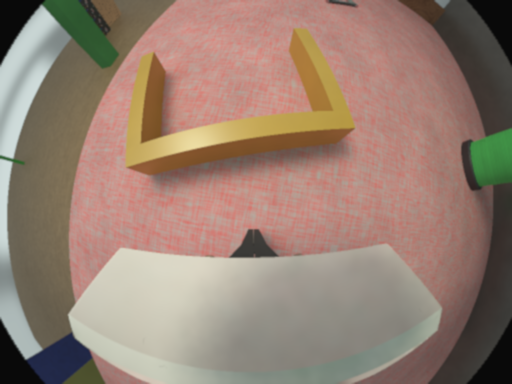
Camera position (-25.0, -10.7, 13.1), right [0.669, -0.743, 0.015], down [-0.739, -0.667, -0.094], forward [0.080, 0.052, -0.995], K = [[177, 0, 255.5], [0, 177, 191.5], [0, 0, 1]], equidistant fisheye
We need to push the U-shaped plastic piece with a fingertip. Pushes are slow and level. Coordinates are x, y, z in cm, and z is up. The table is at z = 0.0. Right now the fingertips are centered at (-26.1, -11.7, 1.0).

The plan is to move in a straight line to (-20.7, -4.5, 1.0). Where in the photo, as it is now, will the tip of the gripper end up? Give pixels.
(232, 112)

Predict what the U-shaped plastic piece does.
It slides along with almost no turn.
